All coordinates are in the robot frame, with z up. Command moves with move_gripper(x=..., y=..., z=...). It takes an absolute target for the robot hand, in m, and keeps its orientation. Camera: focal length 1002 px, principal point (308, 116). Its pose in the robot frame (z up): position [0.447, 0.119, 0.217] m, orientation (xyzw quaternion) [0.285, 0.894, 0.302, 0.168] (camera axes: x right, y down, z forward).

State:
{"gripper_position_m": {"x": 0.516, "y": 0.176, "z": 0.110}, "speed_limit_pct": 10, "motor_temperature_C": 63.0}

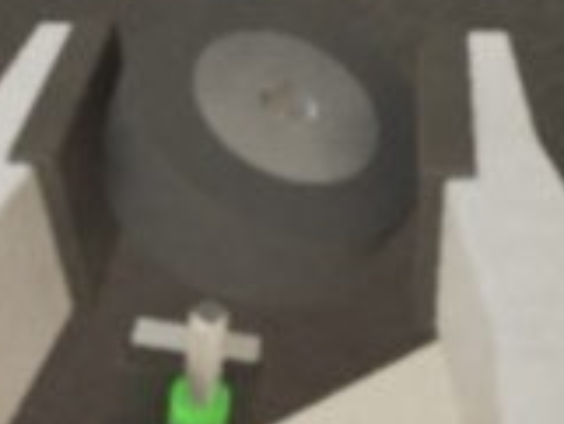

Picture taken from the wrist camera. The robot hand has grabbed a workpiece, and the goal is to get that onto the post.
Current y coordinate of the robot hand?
0.176 m
